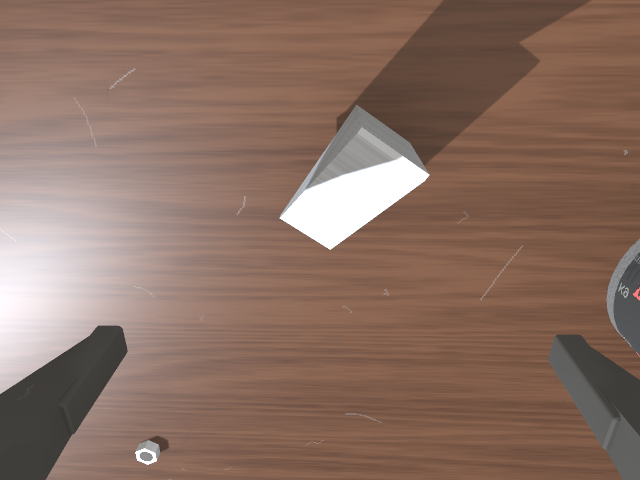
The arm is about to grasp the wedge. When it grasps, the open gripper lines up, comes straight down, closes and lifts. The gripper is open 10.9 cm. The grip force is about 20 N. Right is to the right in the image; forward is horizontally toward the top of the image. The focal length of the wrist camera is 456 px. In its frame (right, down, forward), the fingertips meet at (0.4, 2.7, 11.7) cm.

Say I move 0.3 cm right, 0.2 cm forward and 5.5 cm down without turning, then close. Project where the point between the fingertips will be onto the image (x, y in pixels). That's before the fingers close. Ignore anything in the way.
(344, 244)

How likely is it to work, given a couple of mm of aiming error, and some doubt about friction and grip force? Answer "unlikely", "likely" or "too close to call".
unlikely

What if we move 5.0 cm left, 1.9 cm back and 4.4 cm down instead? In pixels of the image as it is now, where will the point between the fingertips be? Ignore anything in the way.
(197, 307)

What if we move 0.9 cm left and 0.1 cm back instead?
(300, 344)
